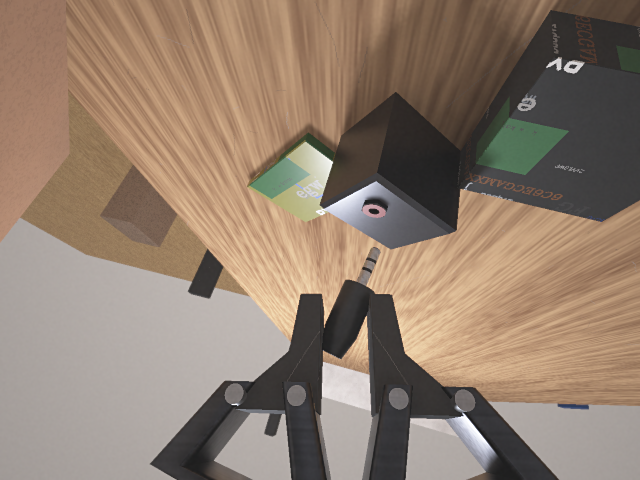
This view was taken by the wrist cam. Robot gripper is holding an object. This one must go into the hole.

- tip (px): (376, 248)
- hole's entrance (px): (373, 211)
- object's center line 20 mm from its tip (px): (352, 304)
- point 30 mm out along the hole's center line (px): (357, 285)
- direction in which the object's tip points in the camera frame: [0.42, -0.85, 0.31]
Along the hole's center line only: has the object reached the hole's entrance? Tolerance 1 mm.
no
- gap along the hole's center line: 18.7 mm
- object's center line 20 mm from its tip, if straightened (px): (364, 307)
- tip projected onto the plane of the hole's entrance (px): (386, 202)
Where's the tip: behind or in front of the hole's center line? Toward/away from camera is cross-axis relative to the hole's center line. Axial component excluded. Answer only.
in front
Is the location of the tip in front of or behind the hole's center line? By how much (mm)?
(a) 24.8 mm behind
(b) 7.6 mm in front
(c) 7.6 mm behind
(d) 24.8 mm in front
b
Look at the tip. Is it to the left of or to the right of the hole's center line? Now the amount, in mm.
right, 3.6 mm
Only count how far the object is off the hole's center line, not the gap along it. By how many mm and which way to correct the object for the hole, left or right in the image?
3.6 mm left
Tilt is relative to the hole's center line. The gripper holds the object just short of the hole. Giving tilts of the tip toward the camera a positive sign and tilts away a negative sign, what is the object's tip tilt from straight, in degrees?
+5°
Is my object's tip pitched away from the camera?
No.
